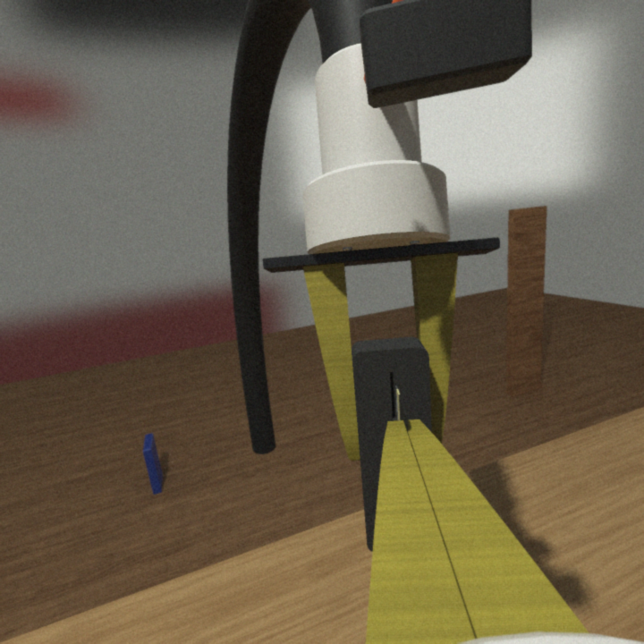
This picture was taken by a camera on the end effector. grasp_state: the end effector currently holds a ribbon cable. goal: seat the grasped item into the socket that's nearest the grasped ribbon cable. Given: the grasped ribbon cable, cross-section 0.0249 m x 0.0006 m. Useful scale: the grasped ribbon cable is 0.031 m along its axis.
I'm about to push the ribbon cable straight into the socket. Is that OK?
Yes. It's lined up and straight, so slide it straight in.

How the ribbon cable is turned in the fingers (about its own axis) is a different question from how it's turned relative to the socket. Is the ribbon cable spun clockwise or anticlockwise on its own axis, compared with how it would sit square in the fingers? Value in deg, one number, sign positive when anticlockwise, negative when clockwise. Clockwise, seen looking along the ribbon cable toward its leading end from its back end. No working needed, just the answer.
0

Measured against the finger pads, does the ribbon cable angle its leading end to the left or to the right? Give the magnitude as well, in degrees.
0°

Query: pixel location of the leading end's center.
[397, 410]

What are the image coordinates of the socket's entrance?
[393, 395]

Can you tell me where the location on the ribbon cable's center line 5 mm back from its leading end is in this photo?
[398, 415]

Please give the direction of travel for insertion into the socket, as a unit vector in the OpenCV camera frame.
[0.03, -0.24, 0.97]

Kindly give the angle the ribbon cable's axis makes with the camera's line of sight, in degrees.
27°

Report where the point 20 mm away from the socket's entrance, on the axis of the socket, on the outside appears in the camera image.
[398, 413]

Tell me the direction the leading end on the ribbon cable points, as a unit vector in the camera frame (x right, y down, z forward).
[0.03, -0.24, 0.97]

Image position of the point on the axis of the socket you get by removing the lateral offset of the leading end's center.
[397, 410]

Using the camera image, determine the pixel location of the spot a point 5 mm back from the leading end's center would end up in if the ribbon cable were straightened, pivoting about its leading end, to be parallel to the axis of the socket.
[398, 415]

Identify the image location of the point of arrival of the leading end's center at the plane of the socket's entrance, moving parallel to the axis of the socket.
[393, 395]

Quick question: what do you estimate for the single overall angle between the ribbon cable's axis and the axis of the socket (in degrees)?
0°
